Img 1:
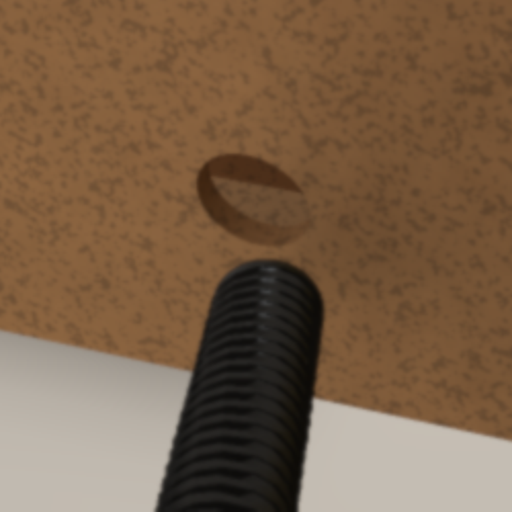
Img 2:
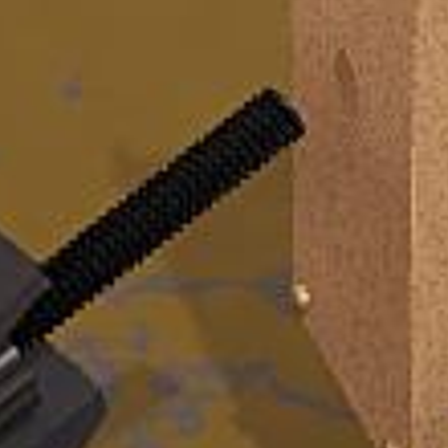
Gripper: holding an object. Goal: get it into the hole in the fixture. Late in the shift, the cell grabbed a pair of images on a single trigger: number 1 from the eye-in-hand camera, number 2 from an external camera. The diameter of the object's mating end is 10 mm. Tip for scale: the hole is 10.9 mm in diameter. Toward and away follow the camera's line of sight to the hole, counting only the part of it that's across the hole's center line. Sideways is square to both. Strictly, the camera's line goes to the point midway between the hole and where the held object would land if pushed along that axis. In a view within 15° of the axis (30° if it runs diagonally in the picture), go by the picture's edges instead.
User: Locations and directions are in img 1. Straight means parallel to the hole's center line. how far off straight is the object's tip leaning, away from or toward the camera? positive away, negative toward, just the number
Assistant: +23.6°
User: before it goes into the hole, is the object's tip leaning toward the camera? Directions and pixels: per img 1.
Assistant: no
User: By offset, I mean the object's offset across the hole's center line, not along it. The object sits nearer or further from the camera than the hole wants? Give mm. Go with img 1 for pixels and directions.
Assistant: Further, 1 mm.
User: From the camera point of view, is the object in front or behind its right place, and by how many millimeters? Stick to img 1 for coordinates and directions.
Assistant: Behind, 1 mm
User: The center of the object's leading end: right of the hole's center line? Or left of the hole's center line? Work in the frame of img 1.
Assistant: Right
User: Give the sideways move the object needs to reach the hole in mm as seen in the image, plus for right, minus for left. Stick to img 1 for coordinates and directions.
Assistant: -6 mm
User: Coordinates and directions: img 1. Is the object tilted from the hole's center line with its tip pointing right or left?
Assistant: Left
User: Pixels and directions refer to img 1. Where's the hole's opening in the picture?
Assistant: (252, 200)
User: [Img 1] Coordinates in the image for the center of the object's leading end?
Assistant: (268, 307)
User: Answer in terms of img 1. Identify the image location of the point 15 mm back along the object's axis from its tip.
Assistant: (249, 402)
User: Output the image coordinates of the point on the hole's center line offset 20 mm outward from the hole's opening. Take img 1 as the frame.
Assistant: (155, 365)
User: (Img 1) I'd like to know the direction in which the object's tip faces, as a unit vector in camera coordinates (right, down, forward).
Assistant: [0.00, -0.34, 0.94]
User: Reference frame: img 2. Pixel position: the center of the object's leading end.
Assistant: (285, 110)
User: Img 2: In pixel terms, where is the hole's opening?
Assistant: (346, 84)
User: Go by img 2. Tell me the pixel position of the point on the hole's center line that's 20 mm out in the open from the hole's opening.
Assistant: (224, 111)
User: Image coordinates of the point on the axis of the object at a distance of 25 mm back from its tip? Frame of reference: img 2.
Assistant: (162, 207)
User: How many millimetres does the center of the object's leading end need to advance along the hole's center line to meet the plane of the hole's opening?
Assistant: 9 mm
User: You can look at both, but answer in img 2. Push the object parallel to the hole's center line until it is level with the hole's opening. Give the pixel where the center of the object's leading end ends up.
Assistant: (339, 98)
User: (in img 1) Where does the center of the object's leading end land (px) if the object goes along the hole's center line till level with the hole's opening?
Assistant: (306, 236)
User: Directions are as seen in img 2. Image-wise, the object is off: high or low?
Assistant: Low
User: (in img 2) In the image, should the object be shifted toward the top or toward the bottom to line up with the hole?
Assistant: Toward the top
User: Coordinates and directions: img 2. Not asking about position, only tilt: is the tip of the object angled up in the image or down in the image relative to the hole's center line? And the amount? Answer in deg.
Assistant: Up, 24.6°
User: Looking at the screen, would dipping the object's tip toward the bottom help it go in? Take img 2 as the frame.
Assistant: Yes
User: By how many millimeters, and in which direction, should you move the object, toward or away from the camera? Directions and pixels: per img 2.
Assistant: 5 mm toward the camera
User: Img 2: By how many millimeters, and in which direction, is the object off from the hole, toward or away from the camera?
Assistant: 5 mm away from the camera
